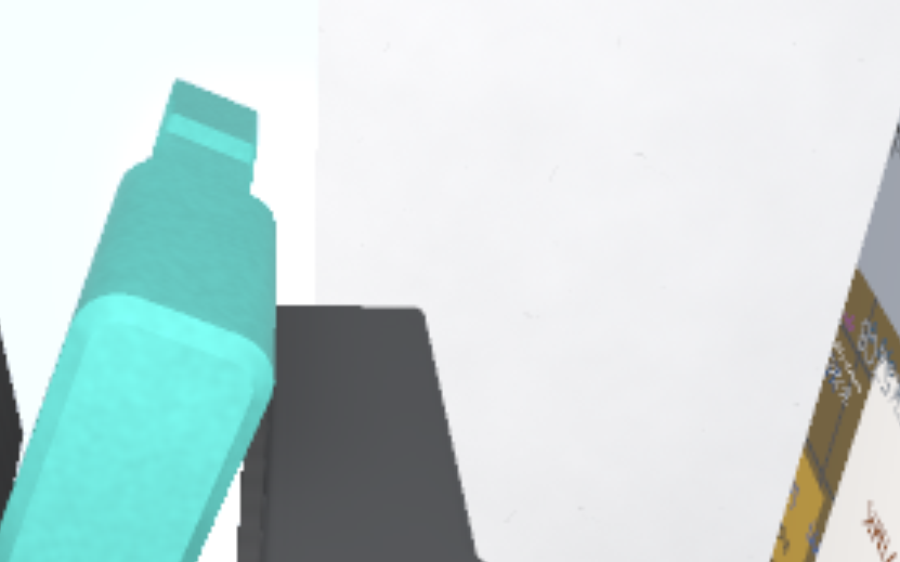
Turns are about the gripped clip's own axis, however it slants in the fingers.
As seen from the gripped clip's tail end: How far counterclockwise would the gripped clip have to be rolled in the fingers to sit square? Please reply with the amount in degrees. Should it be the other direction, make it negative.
21
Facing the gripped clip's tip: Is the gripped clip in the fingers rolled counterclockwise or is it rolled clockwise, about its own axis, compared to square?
counterclockwise
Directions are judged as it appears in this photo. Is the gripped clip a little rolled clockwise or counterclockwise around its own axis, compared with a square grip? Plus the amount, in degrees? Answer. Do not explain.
clockwise, 21°
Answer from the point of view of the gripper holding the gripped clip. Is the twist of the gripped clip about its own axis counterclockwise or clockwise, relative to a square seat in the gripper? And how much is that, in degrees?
clockwise, 21°
